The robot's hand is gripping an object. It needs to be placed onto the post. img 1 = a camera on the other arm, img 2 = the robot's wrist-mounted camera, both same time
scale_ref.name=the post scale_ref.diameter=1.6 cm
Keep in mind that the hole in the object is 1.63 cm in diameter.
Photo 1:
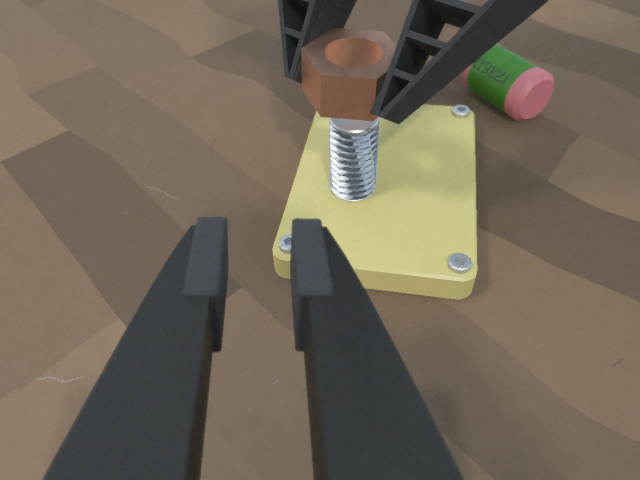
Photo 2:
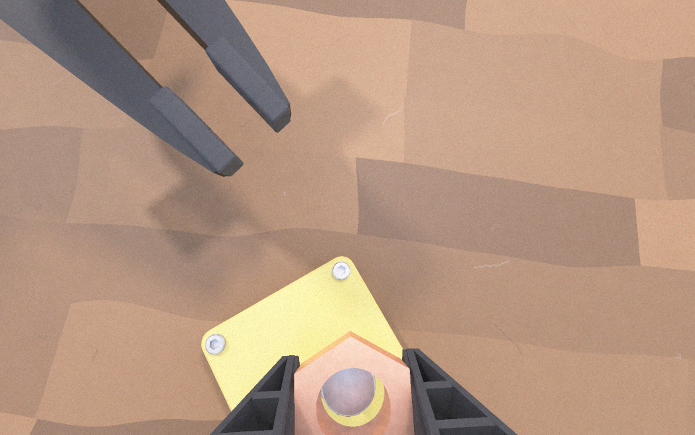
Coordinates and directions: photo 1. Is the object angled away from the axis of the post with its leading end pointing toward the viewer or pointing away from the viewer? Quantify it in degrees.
away, 1 deg

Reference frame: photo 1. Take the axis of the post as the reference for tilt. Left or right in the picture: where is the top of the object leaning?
Right

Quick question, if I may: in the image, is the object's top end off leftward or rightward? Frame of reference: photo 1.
It is off 2° rightward.

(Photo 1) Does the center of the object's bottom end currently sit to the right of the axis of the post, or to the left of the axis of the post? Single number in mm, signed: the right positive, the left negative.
-1.0
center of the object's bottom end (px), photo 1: [351, 94]
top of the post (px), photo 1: [354, 116]
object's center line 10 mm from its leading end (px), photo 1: [352, 63]
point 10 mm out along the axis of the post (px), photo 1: [354, 87]
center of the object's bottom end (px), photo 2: [352, 391]
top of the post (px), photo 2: [348, 386]
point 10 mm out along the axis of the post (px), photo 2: [350, 396]
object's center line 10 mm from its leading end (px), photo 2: [353, 403]
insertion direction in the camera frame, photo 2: [-0.04, 0.22, 0.97]
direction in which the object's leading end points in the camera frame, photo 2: [0.00, 0.22, 0.97]
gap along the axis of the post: 7.9 mm
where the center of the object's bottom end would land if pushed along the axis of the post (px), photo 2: [351, 383]
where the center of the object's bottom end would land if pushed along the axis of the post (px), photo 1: [351, 116]

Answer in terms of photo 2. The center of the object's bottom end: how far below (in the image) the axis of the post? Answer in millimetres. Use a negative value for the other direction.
-0.6

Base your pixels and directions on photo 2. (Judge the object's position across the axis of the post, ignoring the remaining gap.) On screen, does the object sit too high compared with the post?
Yes

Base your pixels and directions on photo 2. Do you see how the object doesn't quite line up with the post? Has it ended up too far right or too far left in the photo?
It's ended up too far right.

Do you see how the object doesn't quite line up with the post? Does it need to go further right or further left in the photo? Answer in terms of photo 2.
It needs to go further left.
